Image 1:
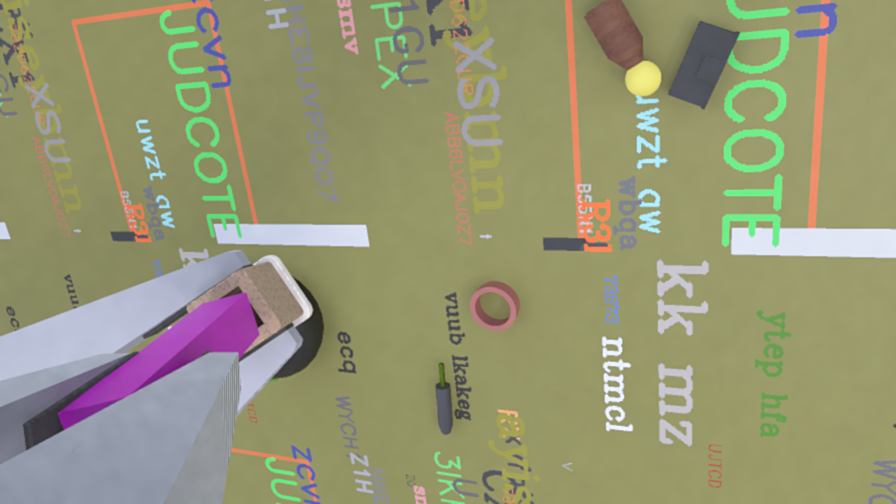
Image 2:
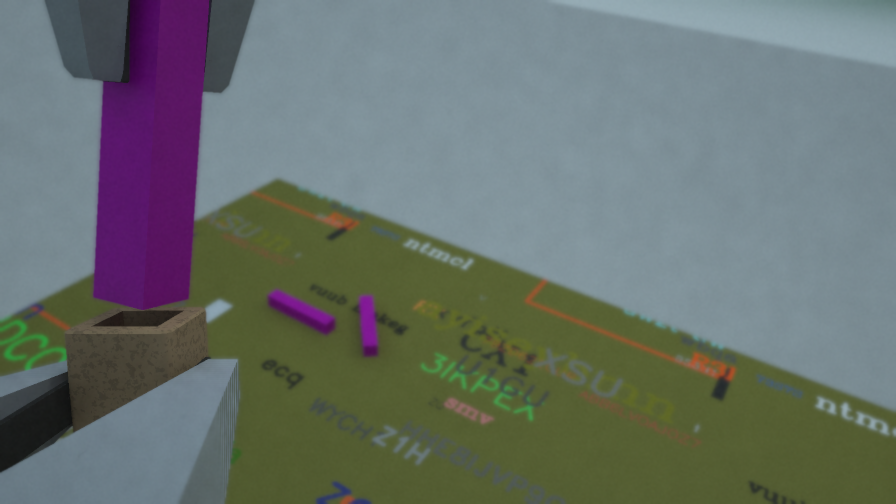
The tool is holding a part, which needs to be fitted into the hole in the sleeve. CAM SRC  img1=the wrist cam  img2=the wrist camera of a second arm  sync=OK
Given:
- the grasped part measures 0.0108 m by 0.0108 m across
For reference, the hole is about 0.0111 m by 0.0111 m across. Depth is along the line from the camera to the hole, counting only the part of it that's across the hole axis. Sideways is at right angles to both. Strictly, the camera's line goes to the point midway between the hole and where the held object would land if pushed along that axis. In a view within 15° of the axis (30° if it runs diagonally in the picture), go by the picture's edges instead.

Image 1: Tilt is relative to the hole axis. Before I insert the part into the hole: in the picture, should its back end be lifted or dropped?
Lifted
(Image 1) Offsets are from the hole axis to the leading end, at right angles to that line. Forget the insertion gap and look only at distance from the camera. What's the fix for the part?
Move it away from the camera.
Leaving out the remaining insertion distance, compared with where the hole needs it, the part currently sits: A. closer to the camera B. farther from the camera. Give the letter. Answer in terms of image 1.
A
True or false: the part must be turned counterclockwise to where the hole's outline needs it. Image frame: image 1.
True
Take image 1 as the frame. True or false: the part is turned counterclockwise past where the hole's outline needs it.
False
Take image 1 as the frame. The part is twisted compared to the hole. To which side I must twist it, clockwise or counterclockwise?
Counterclockwise
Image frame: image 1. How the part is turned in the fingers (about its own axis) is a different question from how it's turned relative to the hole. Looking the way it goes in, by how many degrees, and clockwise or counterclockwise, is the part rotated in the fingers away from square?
It's rotated 13° counterclockwise away from square.
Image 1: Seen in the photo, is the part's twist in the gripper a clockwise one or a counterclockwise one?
It's a counterclockwise twist.
